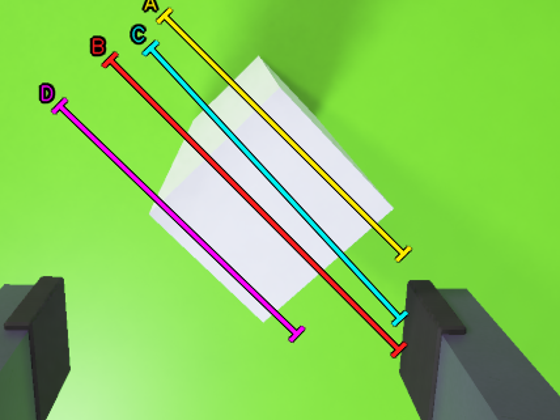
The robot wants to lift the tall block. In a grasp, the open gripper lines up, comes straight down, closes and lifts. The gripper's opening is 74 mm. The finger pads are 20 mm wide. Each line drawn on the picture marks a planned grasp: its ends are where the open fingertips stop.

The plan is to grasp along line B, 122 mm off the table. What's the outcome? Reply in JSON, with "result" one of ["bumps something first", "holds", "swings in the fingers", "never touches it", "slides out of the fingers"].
{"result": "never touches it"}
